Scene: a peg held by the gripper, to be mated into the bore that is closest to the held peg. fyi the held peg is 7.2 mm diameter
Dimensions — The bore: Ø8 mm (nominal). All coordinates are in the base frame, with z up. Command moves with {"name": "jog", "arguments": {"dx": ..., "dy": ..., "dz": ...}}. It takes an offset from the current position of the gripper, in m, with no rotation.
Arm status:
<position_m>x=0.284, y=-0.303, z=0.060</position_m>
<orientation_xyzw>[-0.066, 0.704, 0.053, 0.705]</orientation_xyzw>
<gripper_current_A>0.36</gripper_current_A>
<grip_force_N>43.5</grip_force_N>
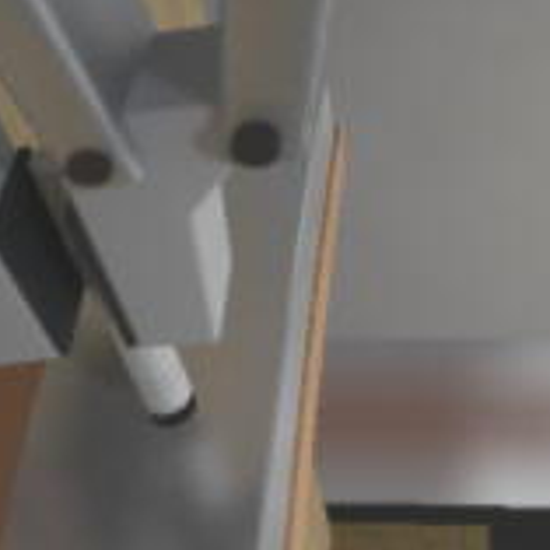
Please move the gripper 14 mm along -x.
{"name": "jog", "arguments": {"dx": -0.014, "dy": 0.000, "dz": 0.000}}
